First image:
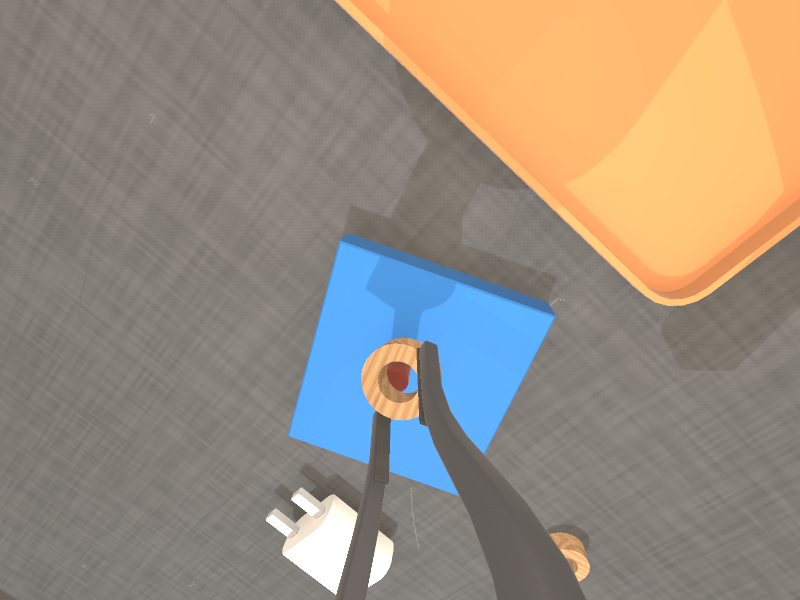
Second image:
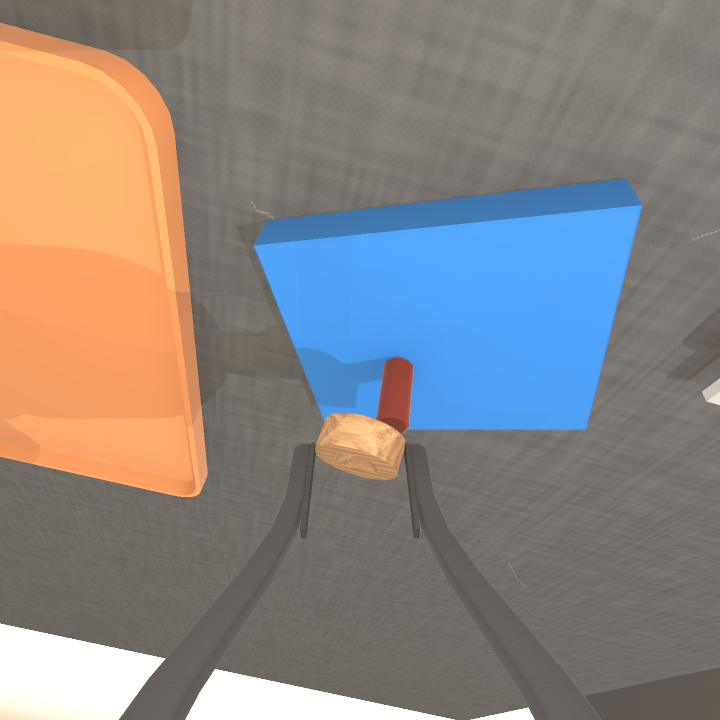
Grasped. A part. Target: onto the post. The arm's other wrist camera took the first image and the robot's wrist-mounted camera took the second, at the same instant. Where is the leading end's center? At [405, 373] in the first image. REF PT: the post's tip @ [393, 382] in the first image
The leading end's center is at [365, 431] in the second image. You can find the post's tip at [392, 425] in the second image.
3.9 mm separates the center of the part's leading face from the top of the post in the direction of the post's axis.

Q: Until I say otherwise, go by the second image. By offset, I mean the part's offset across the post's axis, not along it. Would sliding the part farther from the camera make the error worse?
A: No
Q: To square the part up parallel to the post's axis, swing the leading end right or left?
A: Left
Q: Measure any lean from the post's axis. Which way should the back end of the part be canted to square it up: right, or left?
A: It should be canted right.
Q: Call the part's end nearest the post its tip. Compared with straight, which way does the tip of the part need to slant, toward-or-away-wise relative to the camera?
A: Away from the camera
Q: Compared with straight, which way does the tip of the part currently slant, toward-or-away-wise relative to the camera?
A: Toward the camera
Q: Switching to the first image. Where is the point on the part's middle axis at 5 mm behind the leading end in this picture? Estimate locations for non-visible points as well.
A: [402, 378]
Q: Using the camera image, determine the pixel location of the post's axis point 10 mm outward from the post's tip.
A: [389, 399]
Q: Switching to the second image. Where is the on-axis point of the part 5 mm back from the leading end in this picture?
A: [360, 447]
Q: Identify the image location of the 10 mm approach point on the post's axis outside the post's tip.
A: [388, 455]
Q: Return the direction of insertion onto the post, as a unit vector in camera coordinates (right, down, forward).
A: [0.14, -0.71, 0.69]
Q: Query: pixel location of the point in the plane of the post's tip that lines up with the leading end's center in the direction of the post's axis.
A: [366, 420]
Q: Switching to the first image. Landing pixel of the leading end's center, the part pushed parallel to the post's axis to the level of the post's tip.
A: [407, 367]
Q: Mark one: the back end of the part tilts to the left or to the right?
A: left
